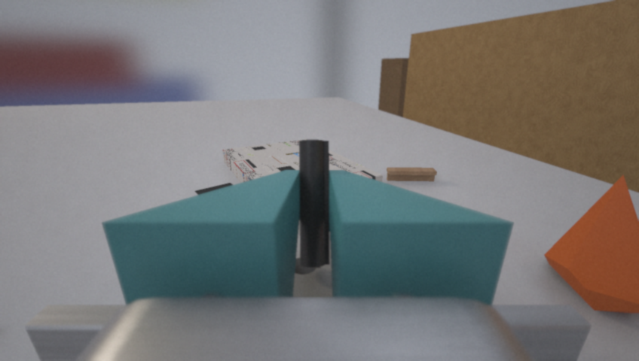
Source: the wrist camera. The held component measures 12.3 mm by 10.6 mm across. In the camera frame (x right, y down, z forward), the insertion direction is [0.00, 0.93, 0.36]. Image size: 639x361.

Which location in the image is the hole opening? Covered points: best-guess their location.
[303, 265]
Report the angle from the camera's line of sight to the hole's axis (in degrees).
53°
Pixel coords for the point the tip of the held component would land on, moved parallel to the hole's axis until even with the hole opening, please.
[312, 273]
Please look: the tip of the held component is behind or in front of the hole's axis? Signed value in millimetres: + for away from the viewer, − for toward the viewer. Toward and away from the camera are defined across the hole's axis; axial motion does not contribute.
-5.4
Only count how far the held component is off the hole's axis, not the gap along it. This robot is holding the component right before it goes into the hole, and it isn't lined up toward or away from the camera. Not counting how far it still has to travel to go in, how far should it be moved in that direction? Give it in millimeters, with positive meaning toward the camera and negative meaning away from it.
-5.4 mm
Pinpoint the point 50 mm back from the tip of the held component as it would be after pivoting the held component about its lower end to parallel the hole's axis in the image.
[311, 145]
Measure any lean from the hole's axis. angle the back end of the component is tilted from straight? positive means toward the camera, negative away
-21°
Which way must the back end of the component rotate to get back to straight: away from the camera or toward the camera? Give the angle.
Toward the camera, 21°
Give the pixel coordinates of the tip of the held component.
[312, 263]
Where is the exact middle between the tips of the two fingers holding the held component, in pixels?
[314, 186]
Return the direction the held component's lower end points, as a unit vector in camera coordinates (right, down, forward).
[0.01, 1.00, 0.00]
